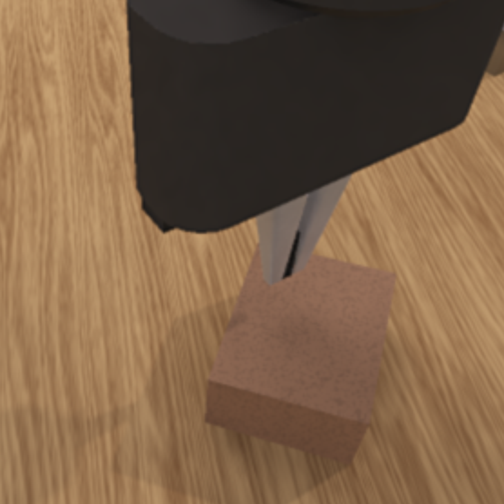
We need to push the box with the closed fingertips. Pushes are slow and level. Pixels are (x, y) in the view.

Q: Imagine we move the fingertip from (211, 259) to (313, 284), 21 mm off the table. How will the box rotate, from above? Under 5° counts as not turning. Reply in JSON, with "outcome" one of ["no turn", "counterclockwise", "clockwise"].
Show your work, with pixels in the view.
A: In the view, it goes mostly right.
The center of mass is at (301, 347). Projected to the push's height, it's at (303, 340).
The push's line passes above the center of mass.
Pushing right, above the center of mass, turns it clockwise.
Answer: {"outcome": "clockwise"}
